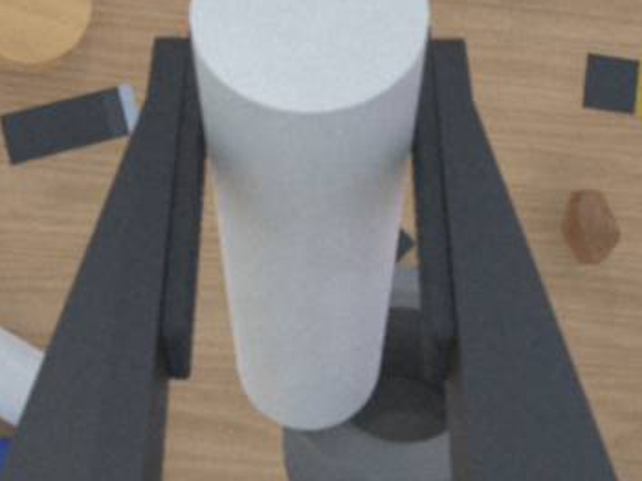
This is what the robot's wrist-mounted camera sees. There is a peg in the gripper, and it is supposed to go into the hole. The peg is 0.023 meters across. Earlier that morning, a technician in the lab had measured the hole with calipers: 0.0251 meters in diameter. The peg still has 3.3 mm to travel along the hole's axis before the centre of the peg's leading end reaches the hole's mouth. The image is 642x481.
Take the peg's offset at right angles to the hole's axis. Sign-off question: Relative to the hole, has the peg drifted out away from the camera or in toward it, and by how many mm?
In toward the camera, 2 mm
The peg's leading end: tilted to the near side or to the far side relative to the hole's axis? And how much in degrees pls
Far side, 9°
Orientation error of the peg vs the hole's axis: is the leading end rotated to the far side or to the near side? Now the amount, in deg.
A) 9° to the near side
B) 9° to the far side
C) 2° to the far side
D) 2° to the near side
B
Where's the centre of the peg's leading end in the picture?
[308, 359]
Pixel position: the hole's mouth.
[401, 366]
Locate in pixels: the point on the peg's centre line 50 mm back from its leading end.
[308, 223]
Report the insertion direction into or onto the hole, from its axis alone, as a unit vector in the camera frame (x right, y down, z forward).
[0.01, 0.65, 0.76]
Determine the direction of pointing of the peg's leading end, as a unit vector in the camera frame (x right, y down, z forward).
[0.01, 0.53, 0.85]
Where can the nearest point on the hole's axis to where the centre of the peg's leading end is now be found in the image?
[403, 356]
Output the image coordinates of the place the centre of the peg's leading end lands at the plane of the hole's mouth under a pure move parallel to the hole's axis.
[308, 369]
